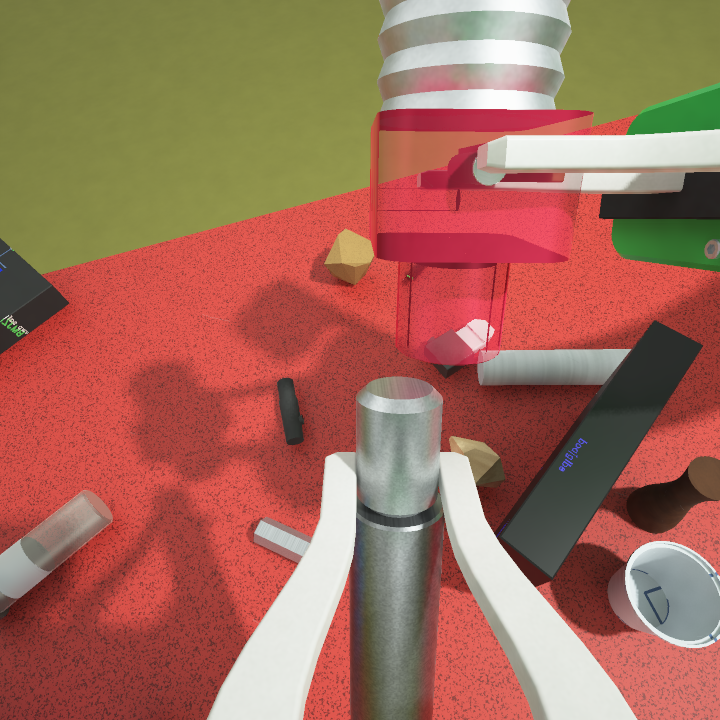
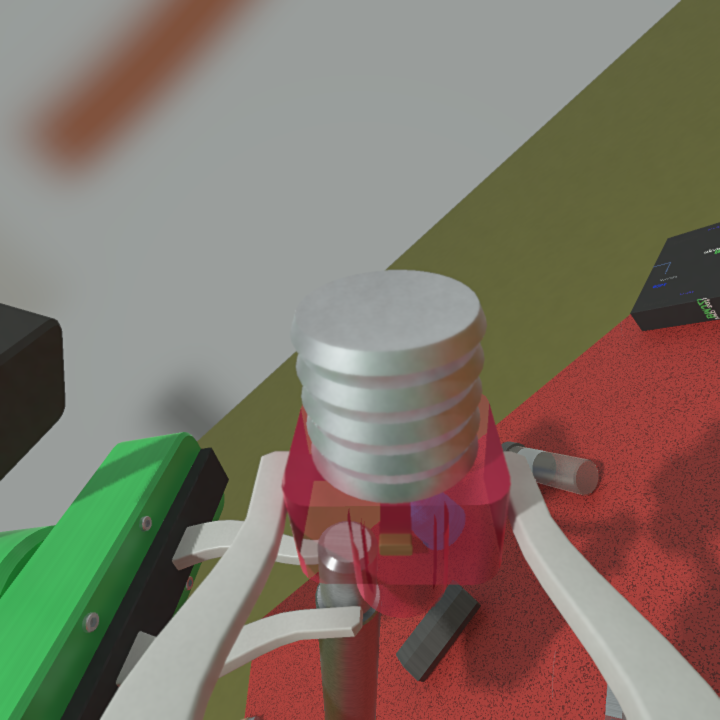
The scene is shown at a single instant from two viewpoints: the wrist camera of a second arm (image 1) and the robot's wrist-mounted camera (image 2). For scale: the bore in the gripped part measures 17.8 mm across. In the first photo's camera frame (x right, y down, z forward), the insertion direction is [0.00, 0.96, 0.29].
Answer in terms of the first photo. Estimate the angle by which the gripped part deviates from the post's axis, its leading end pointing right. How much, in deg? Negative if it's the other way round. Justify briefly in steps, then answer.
Leading end at (446, 346)
50 mm back along its center line: (466, 95)
If it were straight, that would be at (460, 99)
The difference has a component of 4.9 px right
At about 5.33 px/mm, that's 4.9 / 5.33 = 0.9 mm
Its tail end leans asin(0.9 / 50) = 1° that way, so its leading end points left
Answer: -1

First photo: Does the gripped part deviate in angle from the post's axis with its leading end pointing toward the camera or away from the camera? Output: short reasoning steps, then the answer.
If it were straight, the gripped part would be seen about 75° from end-on
It's seen about 70° from end-on
Its tail end leans 75 - 70 = 5° toward the camera, so its leading end points away from the camera
Answer: away

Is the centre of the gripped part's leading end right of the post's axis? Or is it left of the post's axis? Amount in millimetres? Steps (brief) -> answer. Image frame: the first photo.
Leading end at (446, 346), post at (399, 387)
Gap along the axis ≈ 4.4 mm
Pushed straight on, it lands at (445, 365)
Its miss has a component of 44.9 px right
Scale that way ≈ 4.72 px/mm
Offset = 44.9 / 4.72 = 9.5 mm
Answer: 9.5 mm right

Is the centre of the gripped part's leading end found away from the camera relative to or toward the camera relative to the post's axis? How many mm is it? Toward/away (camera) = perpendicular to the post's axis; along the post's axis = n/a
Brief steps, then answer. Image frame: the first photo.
The first photo: leading end at (446, 346), post at (399, 387)
The second photo: leading end at (401, 573), post at (347, 541)
Let g be the gap along the axis, d the offset away from the first photo's camera, and s the offset to the right in the first photo
s ≈ 9.5 mm
In the first photo it looks 9.5 mm out along the axis: 0.94 g + 0.34 d - 0.02 s = 9.5
In the second photo it looks 13.5 mm across the axis (right is positive): 0.97 d - 0.25 s = 13.5
Solving: g = 4.4 mm, d = 16.4 mm
Answer: 16.4 mm away
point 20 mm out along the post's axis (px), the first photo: (402, 286)
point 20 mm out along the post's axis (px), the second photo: (346, 491)
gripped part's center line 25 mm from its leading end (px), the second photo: (397, 506)
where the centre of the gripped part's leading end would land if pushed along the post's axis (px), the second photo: (400, 583)
